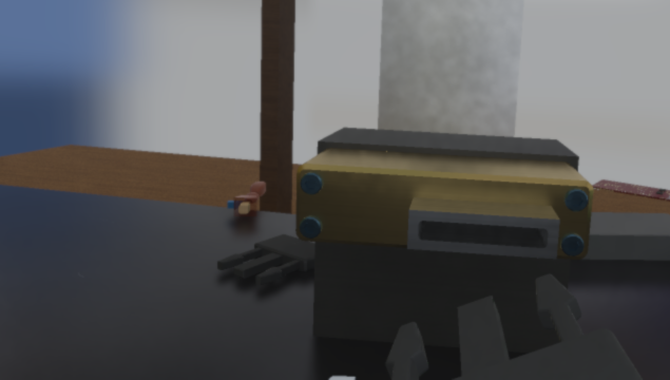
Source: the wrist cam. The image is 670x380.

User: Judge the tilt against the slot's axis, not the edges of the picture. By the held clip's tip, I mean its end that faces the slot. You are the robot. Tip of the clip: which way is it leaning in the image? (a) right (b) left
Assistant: b

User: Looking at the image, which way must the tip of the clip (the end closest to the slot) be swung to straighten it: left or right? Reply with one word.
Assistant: right

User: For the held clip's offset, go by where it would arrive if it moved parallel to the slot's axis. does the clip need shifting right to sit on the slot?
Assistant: yes

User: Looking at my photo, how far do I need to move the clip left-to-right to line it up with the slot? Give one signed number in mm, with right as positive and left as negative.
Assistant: +2.6 mm

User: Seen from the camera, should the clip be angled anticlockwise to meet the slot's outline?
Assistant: No

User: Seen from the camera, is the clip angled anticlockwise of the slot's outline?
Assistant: Yes

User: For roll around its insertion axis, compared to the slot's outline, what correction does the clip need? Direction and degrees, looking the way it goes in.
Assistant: Clockwise 24°
